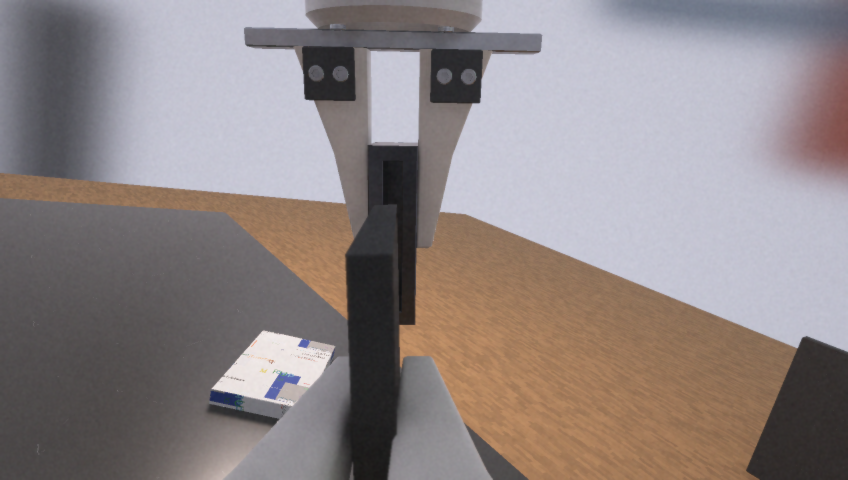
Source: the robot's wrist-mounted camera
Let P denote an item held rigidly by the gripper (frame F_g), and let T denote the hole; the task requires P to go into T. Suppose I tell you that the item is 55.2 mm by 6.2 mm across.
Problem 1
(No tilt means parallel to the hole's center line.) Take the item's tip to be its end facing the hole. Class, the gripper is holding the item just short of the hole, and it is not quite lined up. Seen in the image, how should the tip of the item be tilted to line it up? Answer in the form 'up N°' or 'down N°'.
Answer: up 4°

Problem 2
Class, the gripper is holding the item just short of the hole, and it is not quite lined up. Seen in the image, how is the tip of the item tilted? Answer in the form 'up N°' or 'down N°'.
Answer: down 4°

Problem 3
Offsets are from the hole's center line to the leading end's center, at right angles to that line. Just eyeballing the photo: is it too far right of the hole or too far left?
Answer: It's too far right.

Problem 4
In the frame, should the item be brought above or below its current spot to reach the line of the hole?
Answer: Above

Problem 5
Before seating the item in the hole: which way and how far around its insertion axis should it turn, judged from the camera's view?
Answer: clockwise 2°

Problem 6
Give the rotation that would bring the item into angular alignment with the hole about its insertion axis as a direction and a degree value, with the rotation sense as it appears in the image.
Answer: clockwise 2 deg

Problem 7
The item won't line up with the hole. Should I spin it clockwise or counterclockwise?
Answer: Spin it 2° clockwise.

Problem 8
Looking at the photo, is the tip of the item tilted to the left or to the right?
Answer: To the left.

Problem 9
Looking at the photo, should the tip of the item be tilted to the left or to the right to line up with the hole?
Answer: To the right.

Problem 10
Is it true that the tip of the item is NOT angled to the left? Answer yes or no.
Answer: no
